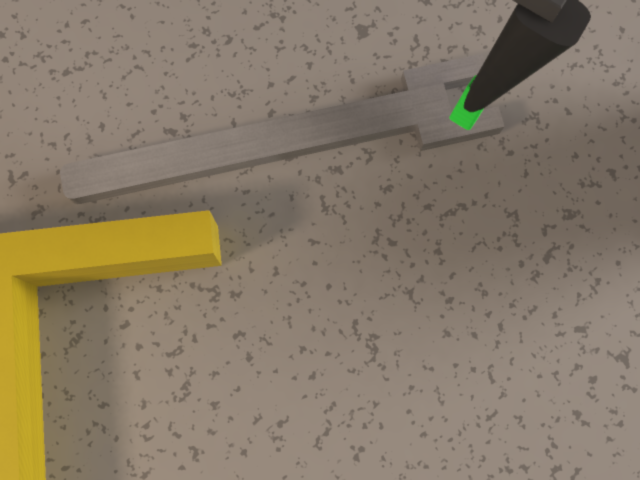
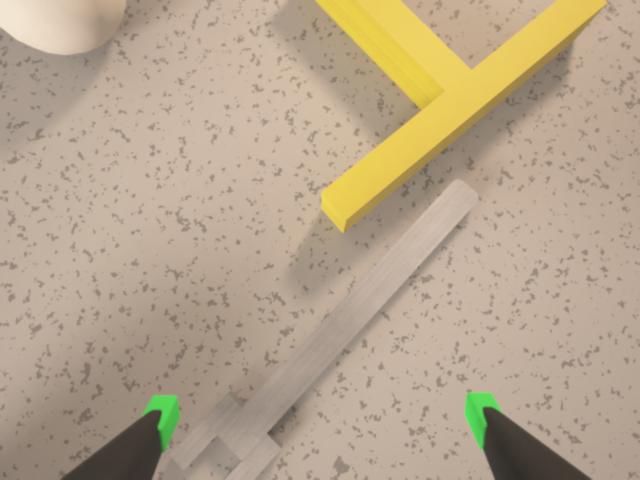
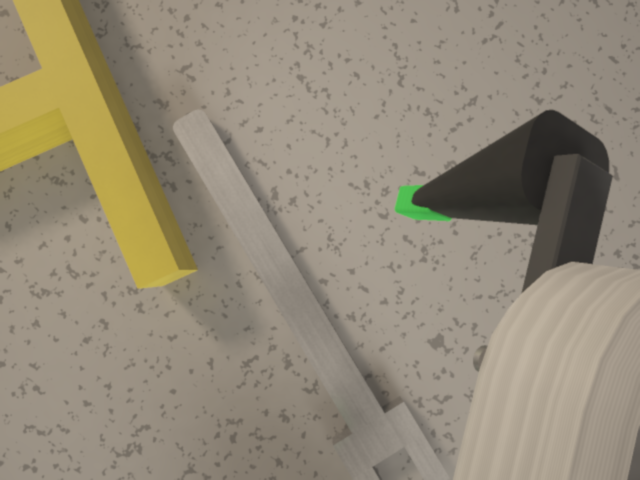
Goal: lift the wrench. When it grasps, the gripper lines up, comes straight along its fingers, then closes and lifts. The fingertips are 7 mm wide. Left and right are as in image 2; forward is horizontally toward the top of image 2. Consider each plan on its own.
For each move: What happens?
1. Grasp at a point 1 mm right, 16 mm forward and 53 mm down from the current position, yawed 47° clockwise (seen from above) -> It's held firmly, and lifts cleanly.
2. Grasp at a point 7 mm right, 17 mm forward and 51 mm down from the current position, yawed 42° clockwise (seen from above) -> It's held firmly, and lifts cleanly.
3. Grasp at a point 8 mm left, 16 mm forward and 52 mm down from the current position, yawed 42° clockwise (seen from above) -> It's held firmly, and lifts cleanly.
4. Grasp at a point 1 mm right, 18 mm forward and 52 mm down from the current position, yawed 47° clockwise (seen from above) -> It's held firmly, and lifts cleanly.
